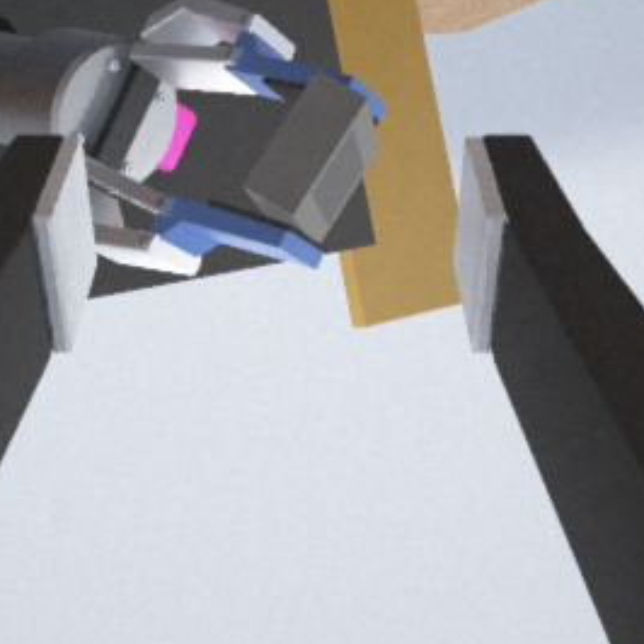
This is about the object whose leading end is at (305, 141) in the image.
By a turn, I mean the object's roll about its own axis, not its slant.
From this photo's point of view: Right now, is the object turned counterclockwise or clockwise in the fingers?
Clockwise
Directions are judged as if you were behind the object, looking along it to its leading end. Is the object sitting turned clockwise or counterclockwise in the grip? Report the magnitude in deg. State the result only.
Counterclockwise, 9°
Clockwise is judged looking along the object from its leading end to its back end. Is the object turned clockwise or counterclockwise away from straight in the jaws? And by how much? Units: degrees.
Clockwise, 9°
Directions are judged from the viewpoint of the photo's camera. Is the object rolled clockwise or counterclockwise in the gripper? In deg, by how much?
Clockwise, 9°
